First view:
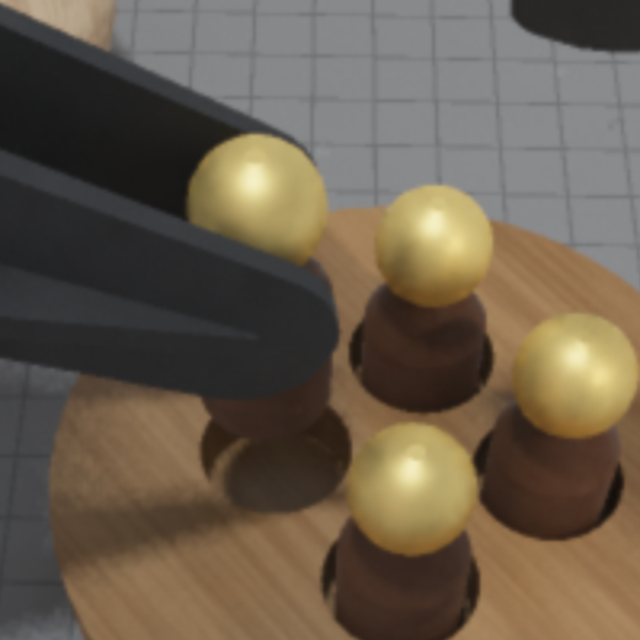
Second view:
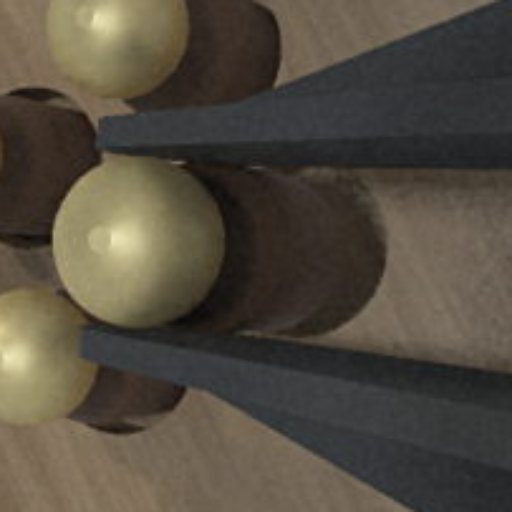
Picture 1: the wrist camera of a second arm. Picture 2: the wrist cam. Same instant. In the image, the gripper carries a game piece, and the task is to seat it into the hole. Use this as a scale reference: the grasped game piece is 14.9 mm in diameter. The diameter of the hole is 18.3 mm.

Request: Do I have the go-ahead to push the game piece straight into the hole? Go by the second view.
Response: Yes. It's lined up and straight, so guide it straight in.
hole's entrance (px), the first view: (276, 449)
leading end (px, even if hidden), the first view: (265, 388)
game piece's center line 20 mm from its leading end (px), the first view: (260, 268)
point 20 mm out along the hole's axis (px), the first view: (272, 343)
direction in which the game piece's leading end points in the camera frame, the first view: [-0.03, 0.46, 0.89]
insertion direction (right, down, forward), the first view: [-0.03, 0.47, 0.88]
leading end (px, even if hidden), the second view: (266, 252)
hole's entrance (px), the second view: (298, 247)
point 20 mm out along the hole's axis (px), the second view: (223, 241)
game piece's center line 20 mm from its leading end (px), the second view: (181, 245)
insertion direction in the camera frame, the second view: [0.53, 0.00, 0.85]
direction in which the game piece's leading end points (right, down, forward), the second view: [0.53, 0.00, 0.85]
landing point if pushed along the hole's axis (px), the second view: (305, 254)
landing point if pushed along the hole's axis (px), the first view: (268, 445)
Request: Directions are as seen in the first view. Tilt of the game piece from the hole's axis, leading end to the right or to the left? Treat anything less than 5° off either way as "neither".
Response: neither
